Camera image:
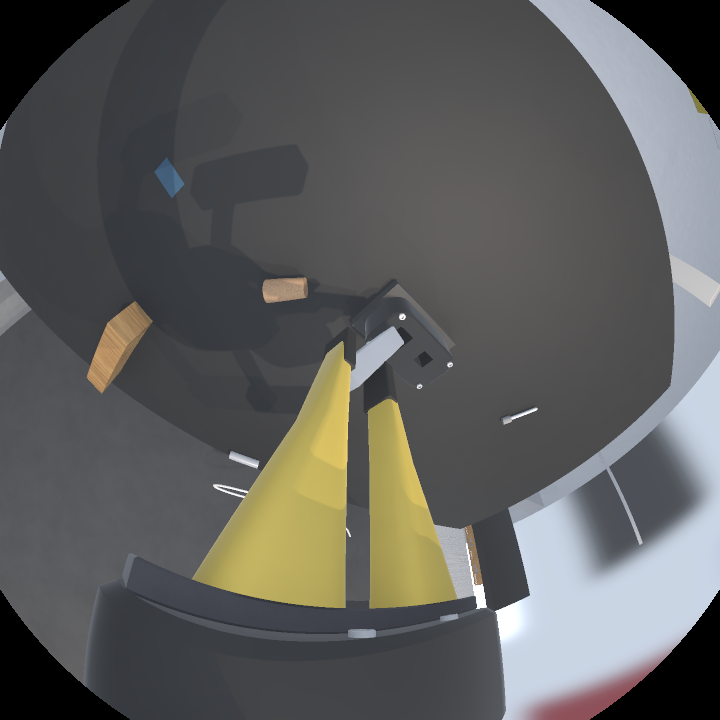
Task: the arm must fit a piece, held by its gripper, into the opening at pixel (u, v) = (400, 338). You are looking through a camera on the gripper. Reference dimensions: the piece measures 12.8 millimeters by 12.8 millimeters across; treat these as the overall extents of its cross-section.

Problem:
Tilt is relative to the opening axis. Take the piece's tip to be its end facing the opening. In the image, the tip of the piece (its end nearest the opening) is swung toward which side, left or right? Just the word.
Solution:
right
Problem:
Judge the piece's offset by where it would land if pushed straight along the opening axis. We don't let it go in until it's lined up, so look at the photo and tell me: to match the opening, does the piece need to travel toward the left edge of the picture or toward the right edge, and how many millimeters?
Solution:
Toward the right edge, 5.7 mm
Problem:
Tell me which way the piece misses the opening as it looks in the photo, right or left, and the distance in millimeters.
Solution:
Left, 5.7 millimeters
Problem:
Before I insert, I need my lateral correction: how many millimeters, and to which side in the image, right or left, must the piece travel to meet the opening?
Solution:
5.7 mm, right
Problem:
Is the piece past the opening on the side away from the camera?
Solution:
No
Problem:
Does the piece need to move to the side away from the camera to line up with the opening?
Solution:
Yes
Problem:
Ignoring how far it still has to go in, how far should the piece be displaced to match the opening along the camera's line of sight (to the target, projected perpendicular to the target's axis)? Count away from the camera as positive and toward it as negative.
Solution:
+9.2 mm
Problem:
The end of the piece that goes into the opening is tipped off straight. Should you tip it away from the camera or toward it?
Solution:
toward
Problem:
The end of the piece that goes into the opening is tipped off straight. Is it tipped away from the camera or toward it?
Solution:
away
